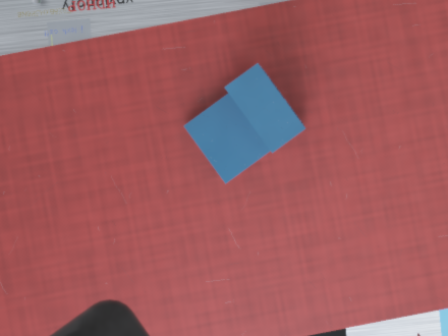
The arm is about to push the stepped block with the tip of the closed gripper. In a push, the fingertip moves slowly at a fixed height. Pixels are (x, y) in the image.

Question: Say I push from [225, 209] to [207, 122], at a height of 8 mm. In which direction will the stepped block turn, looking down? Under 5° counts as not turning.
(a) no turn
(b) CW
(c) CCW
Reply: b
